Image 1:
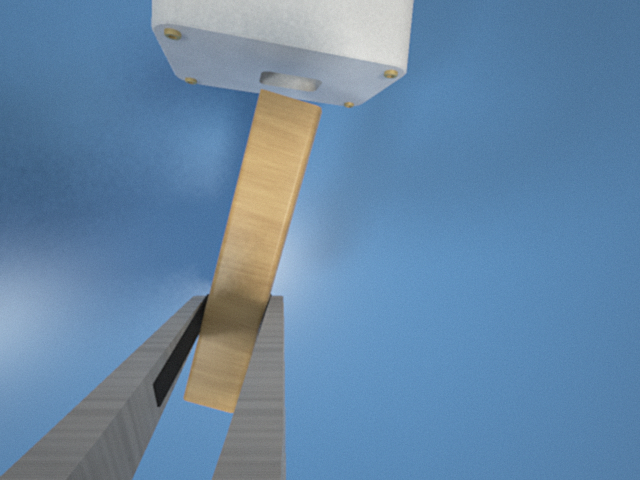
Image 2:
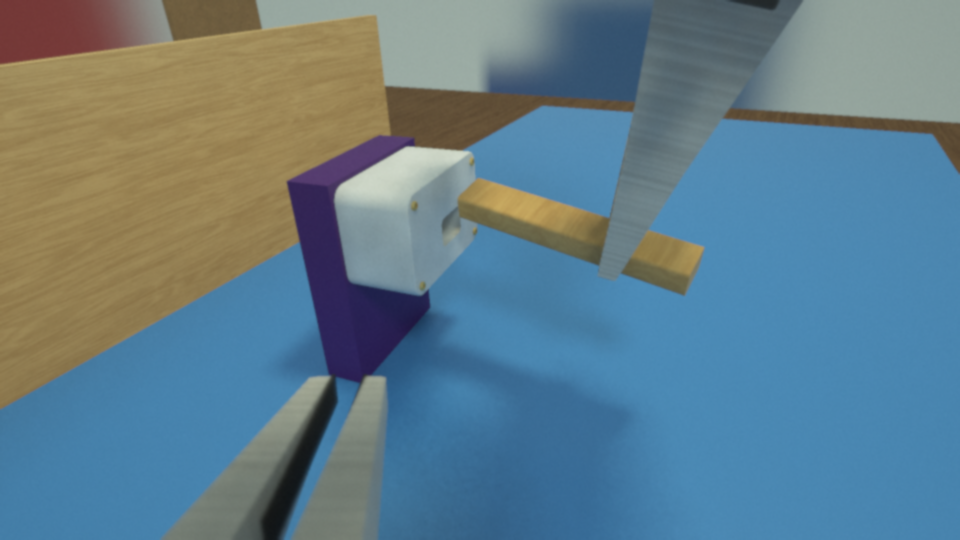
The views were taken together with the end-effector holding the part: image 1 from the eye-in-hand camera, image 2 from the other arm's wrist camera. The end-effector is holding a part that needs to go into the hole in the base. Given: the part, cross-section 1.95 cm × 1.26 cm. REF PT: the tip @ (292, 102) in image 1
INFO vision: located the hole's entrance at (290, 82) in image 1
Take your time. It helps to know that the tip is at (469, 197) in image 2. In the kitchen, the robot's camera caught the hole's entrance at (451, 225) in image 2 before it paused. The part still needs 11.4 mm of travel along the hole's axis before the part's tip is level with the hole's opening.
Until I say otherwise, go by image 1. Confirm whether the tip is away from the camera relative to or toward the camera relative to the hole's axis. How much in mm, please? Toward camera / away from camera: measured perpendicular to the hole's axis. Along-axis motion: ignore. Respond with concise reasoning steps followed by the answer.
Image 1: tip at (292, 102), hole at (290, 82)
Image 2: tip at (469, 197), hole at (451, 225)
Let g be the gap along the axis, d the offset away from image 1's camera, and s the offset to the right in image 1
s ≈ 1.2 mm
In image 1 it looks 5.7 mm out along the axis: 0.95 g + 0.3 d = 5.7
In image 2 it looks -14.7 mm across the axis (down is positive): 0.82 d - 0.57 s = -14.7
Solving: g = 11.4 mm, d = -17.1 mm
Answer: toward, 17.1 mm
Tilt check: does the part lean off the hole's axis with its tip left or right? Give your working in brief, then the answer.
Tip at (292, 102)
50 mm back along its center line: (253, 248)
If it were straight, that would be at (282, 255)
The difference has a component of 29.7 px left
At about 2.98 px/mm, that's 29.7 / 2.98 = 10.0 mm
Its tail end leans asin(10.0 / 50) = 12° that way, so its tip points right
Answer: right
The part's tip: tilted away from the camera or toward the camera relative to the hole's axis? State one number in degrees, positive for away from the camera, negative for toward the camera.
-5
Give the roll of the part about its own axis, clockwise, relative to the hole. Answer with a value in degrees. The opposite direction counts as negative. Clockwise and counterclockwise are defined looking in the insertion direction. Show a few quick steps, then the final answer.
Across its tip, its midline runs from (263, 93) to (321, 110)
Matched to the hole, that would run from (262, 91) to (320, 112)
So it's rolled about 14° counterclockwise
Answer: -14
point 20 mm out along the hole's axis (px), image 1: (286, 137)
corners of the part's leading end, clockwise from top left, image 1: (259, 88), (321, 106), (321, 114), (266, 97)
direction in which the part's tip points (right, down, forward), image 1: [0.28, -0.95, -0.16]
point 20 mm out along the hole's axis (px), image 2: (488, 230)
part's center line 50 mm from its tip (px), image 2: (562, 228)
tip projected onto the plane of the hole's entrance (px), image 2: (448, 195)
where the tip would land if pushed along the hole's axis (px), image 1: (295, 65)
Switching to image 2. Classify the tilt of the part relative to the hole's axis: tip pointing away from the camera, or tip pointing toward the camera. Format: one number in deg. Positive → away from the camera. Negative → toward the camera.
7
